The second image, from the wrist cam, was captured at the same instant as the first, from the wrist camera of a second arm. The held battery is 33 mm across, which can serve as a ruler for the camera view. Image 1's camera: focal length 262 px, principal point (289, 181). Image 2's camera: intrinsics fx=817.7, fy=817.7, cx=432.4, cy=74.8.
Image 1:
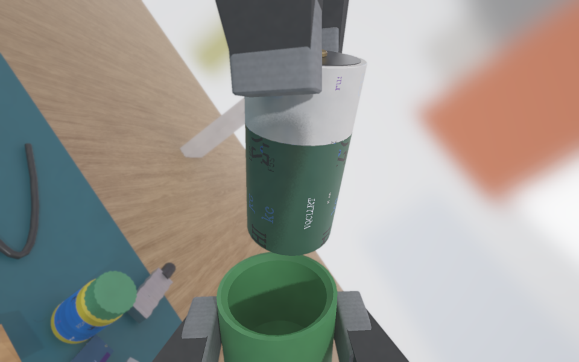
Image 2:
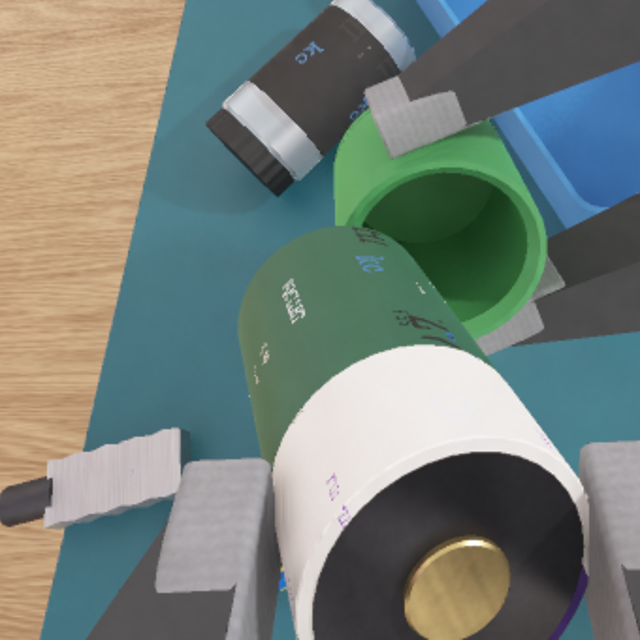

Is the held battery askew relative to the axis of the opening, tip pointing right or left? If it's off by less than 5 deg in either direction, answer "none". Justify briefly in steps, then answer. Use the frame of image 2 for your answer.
Tip at (335, 315)
50 mm back along its center line: (423, 512)
If it were straight, that would be at (343, 574)
The difference has a component of 88.5 px right
At about 8.75 px/mm, that's 88.5 / 8.75 = 10.1 mm
Its tail end leans asin(10.1 / 50) = 12° that way, so its tip points left
Final answer: Left
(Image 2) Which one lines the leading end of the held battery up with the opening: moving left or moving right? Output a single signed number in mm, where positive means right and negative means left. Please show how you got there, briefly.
Tip at (335, 315), opening at (443, 257)
Gap along the axis ≈ 12.6 mm
Pushed straight in, it lands at (334, 275)
Its miss has a component of 111.1 px left
Scale that way ≈ 5.33 px/mm
Offset = 111.1 / 5.33 = 20.8 mm
Final answer: +20.8
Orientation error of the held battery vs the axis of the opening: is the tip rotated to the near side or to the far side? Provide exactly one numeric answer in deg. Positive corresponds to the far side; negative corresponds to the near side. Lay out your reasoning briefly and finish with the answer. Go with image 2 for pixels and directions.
If it were straight, the held battery would be seen about 35° from end-on
It's seen about 29° from end-on
Its tail end leans 35 - 29 = 6° to the near side, so its tip points to the far side
Final answer: +6
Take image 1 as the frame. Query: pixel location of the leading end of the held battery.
(289, 223)
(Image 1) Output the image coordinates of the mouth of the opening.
(277, 286)
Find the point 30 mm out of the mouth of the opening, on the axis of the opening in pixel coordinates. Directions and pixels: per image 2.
(471, 359)
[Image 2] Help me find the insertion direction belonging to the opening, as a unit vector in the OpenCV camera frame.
[-0.13, -0.32, 0.94]
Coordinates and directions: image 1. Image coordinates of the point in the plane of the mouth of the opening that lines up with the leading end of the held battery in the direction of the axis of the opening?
(289, 250)
